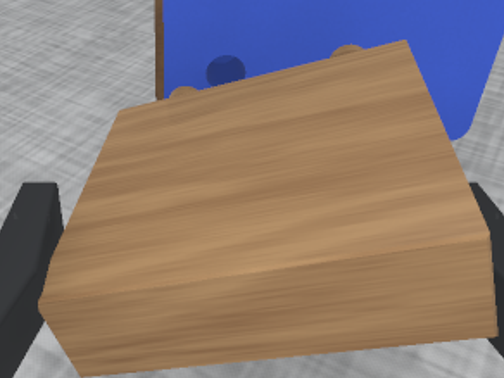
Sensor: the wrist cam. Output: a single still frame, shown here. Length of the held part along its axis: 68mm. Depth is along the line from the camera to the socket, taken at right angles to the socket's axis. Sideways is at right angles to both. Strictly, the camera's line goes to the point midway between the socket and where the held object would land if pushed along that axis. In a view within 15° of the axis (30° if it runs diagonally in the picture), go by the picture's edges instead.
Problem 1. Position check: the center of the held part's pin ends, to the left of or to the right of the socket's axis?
left

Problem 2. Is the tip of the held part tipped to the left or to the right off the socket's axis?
right

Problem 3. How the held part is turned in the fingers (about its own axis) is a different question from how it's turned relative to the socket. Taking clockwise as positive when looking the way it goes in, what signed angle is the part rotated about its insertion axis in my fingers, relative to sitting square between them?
-19.4°

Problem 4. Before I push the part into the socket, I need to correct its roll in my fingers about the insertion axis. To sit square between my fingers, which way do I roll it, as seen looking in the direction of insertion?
Clockwise

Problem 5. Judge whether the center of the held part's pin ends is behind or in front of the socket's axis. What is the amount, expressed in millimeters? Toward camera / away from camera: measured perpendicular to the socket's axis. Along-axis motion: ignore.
in front, 3.8 mm

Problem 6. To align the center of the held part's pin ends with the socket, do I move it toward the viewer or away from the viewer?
away

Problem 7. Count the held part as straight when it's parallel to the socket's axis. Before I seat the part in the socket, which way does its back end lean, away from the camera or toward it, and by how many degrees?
Toward the camera, by 5.5 degrees.

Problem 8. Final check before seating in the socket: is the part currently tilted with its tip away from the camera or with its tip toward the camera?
It is tilted with its tip 5.5° away from the camera.

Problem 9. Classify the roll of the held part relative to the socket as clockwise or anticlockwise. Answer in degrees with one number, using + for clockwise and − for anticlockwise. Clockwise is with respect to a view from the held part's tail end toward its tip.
-19.6

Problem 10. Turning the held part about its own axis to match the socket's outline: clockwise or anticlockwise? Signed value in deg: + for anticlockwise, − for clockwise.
-19.6
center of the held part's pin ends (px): [264, 82]
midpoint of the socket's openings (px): [305, 73]
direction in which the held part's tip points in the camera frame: [0.15, -0.57, 0.81]
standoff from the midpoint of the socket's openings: 4.3 mm
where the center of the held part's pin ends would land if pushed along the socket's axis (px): [261, 72]
